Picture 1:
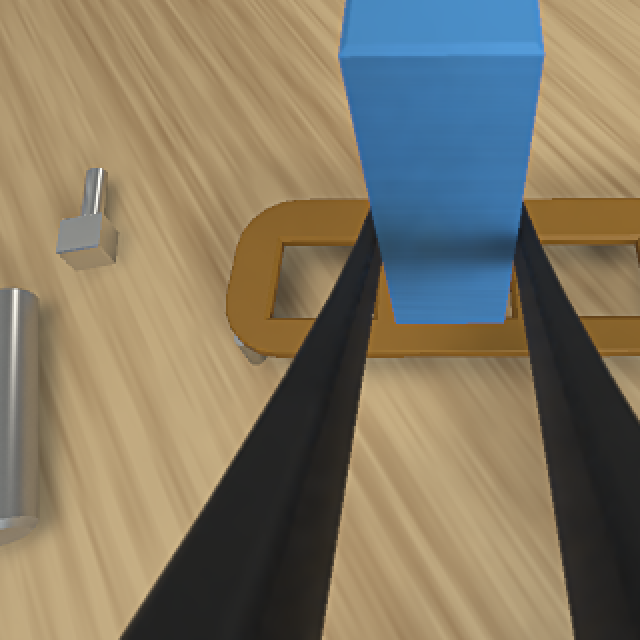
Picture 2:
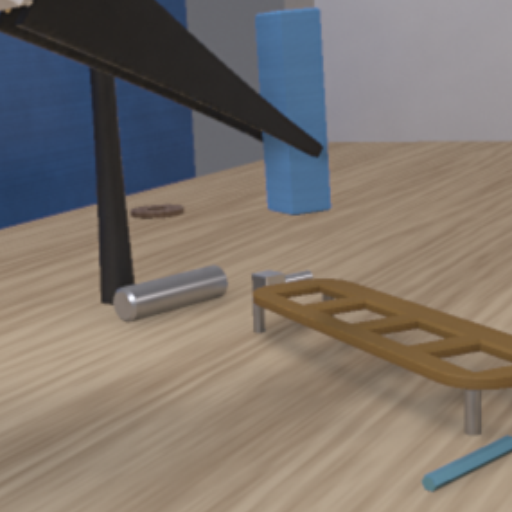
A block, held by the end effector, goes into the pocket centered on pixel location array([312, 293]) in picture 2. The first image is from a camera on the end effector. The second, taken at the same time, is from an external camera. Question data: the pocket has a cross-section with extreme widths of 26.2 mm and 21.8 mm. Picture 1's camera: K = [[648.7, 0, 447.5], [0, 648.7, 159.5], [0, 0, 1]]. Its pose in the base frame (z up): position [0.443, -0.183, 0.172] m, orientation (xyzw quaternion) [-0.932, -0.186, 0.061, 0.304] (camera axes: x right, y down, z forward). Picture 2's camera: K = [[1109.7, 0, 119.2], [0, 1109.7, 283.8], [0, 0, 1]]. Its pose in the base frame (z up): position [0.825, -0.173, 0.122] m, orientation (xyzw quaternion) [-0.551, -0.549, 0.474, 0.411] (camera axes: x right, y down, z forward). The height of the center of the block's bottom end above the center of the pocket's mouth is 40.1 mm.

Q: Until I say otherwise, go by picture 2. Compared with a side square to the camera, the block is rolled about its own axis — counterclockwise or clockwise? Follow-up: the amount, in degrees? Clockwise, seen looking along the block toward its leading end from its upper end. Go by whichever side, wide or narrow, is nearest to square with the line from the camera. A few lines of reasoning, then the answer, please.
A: Across its leading end, its midline runs from (282, 213) to (315, 208)
Square to the camera, that would run from (280, 212) to (318, 209)
So it's rolled about 28° counterclockwise
Answer: counterclockwise, 28 degrees

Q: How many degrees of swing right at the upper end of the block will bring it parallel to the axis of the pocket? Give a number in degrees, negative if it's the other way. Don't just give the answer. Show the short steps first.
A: Leading end at (299, 210)
50 mm back along its center line: (290, 71)
If it were straight, that would be at (293, 71)
The difference has a component of 3.3 px left
At about 2.86 px/mm, that's 3.3 / 2.86 = 1.2 mm
Its upper end leans asin(1.2 / 50) = 1° that way, so its leading end points right
Answer: 1

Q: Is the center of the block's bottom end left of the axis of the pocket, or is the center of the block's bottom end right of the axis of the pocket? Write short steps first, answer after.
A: Leading end at (299, 210), pocket at (312, 293)
Gap along the axis ≈ 40.1 mm
Pushed straight in, it lands at (303, 317)
Its miss has a component of 10.0 px left
Scale that way ≈ 2.62 px/mm
Offset = 10.0 / 2.62 = 3.8 mm
Answer: left

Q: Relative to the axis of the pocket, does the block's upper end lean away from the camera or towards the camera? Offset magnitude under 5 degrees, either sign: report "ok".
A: ok

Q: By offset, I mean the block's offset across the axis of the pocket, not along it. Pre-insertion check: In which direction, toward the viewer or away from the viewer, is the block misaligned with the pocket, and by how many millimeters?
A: Toward the viewer, 38.6 mm

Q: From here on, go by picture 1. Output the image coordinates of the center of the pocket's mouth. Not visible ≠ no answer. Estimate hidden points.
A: (325, 276)

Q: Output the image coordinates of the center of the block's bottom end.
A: (449, 286)

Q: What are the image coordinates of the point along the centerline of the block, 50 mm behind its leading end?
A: (445, 123)

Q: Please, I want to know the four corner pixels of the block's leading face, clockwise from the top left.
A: (404, 254), (495, 253), (498, 320), (401, 321)

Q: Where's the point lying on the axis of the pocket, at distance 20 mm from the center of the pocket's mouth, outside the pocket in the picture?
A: (312, 238)

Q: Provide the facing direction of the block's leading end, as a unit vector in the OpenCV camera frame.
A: [0.01, 0.58, 0.82]

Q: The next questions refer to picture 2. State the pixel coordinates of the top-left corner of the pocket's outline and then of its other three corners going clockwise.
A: (272, 291), (319, 284), (352, 295), (304, 303)

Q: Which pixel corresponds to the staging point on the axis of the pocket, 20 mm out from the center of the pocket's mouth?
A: (310, 244)

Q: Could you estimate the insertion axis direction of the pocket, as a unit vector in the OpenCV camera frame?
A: [0.07, 0.97, 0.21]

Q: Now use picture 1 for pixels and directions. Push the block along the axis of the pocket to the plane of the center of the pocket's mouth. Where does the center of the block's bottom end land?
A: (449, 358)

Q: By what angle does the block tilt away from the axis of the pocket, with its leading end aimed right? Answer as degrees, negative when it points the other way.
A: 1

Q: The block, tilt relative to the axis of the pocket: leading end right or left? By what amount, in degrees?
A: right, 1 degree
